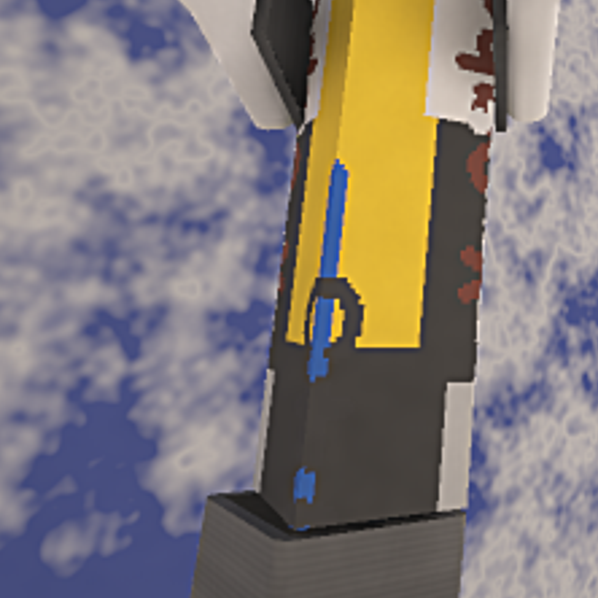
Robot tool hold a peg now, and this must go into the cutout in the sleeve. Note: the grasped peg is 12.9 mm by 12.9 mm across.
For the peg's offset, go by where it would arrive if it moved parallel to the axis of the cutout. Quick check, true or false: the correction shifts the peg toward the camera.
False

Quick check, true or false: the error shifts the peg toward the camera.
True

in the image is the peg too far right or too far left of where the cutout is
too far right

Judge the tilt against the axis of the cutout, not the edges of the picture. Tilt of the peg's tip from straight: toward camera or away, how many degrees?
Away, 2°

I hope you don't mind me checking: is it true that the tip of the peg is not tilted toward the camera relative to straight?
Yes

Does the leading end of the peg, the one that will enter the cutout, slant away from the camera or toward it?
away
